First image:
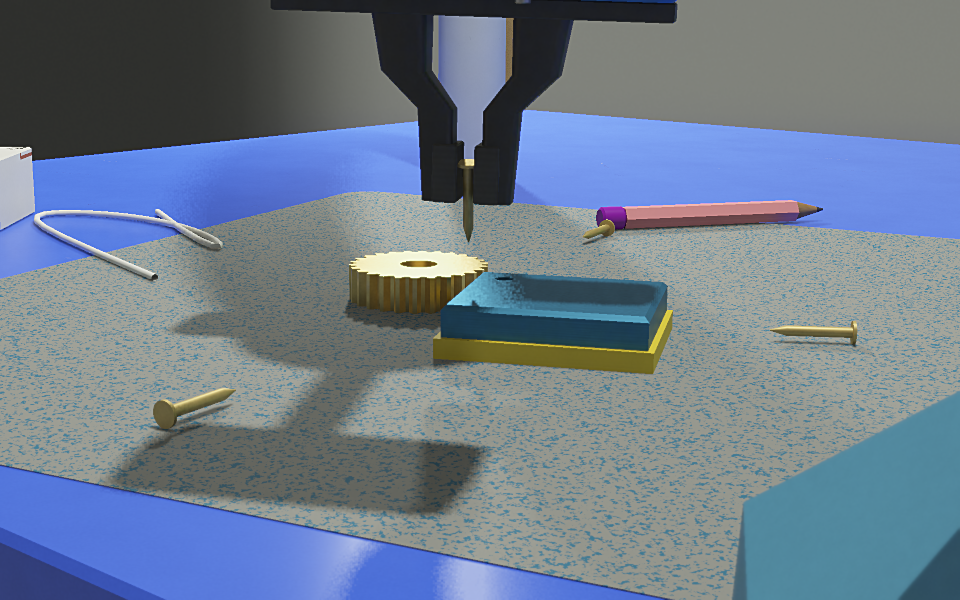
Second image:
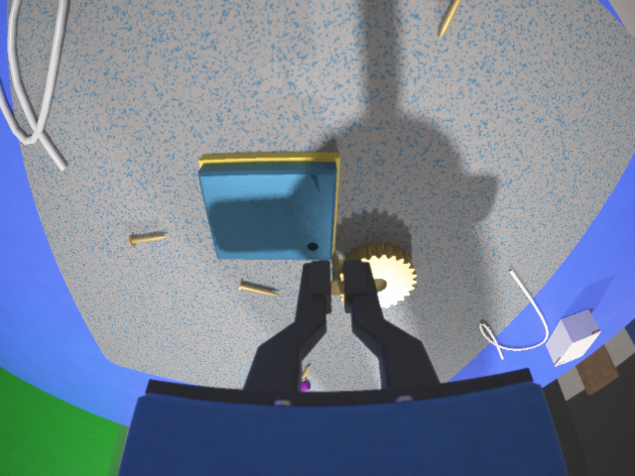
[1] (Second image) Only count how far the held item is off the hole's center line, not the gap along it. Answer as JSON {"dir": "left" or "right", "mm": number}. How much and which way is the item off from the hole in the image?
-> {"dir": "right", "mm": 10.6}

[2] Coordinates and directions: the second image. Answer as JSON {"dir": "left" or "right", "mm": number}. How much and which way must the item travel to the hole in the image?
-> {"dir": "left", "mm": 10.6}

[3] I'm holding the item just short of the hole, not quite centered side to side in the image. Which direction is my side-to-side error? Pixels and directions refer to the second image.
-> Rightward.

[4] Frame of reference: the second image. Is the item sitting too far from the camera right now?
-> No

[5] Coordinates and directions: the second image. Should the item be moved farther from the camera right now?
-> Yes

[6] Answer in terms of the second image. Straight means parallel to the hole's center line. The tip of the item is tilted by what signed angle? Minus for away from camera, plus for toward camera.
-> -9°

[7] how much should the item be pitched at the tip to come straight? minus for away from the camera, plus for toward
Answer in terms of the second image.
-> +9°

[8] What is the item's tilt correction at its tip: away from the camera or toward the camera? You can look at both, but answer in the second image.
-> The tip needs 9° toward the camera.
